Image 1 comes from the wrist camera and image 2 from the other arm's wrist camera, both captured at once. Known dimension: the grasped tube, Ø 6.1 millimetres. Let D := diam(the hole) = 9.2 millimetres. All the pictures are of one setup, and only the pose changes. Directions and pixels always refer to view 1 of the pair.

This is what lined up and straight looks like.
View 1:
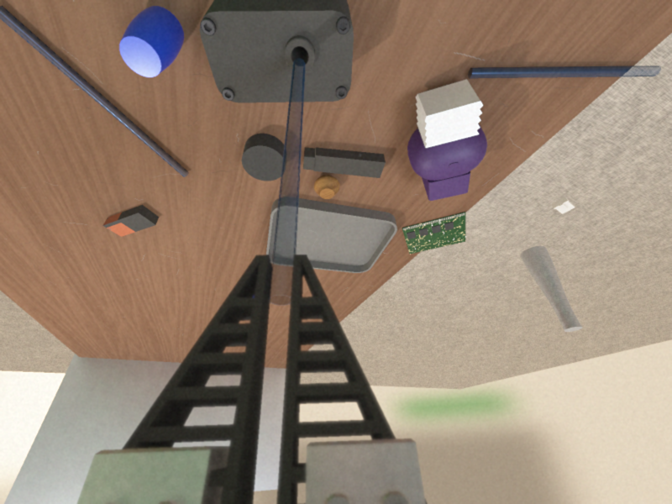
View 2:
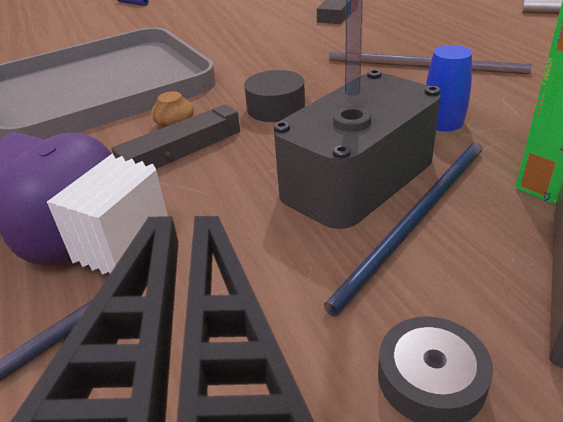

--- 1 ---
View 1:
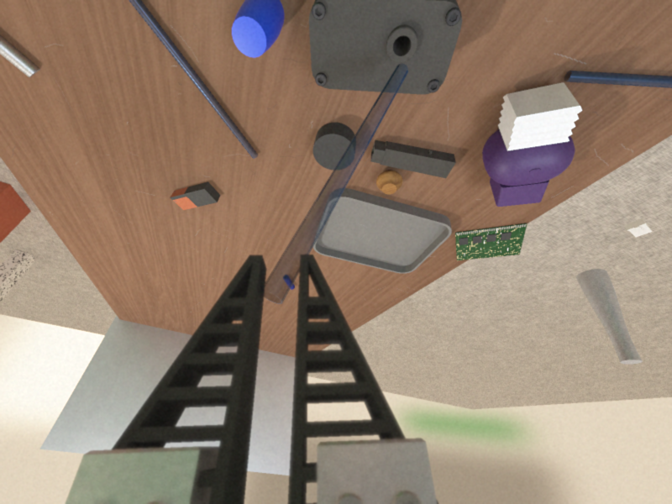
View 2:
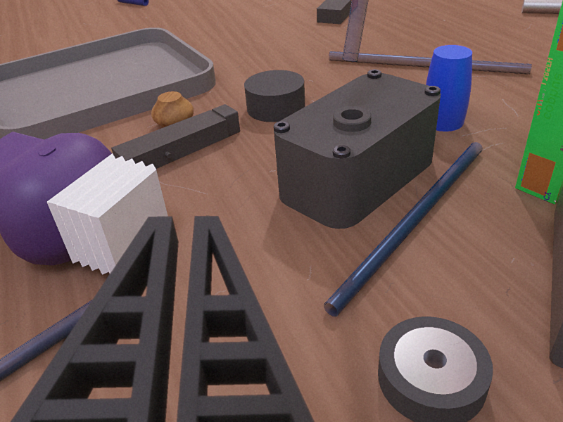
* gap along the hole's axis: 23 mm

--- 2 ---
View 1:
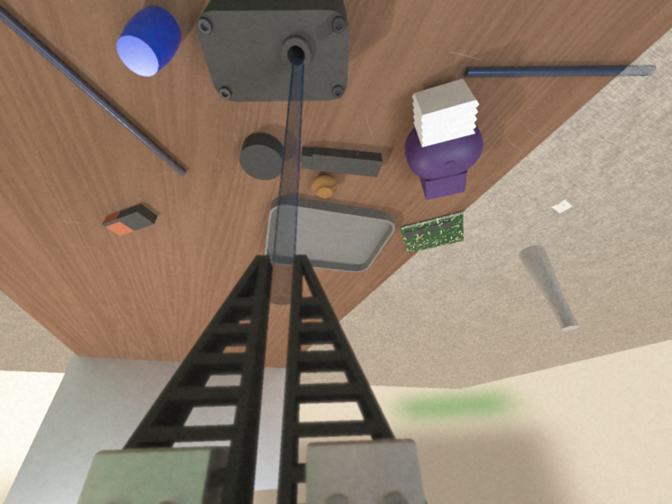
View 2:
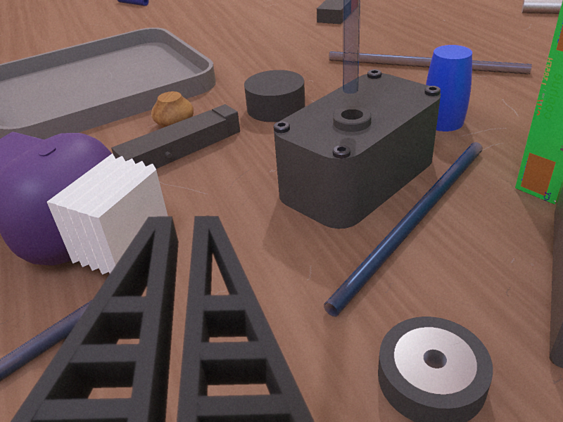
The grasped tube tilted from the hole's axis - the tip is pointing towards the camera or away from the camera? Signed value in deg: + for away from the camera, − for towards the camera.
0.1
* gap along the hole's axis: 11 mm

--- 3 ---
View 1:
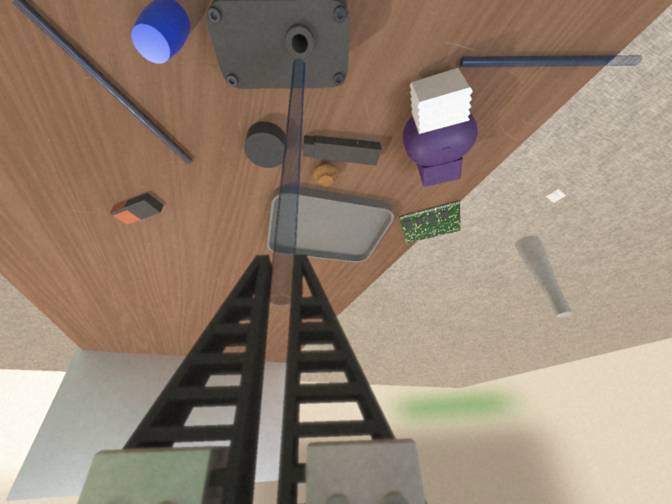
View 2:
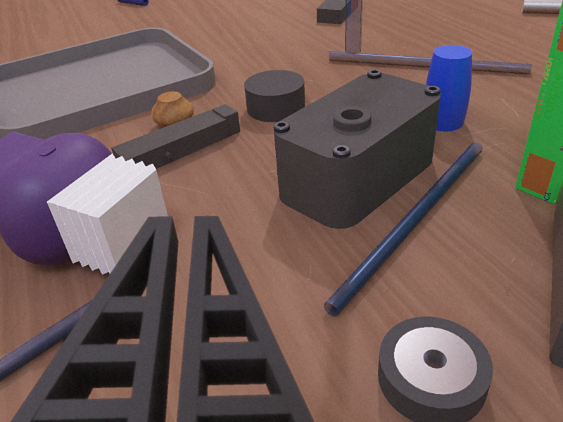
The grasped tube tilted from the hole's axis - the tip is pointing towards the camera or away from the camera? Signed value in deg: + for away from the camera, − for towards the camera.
0.0
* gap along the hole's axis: 27 mm
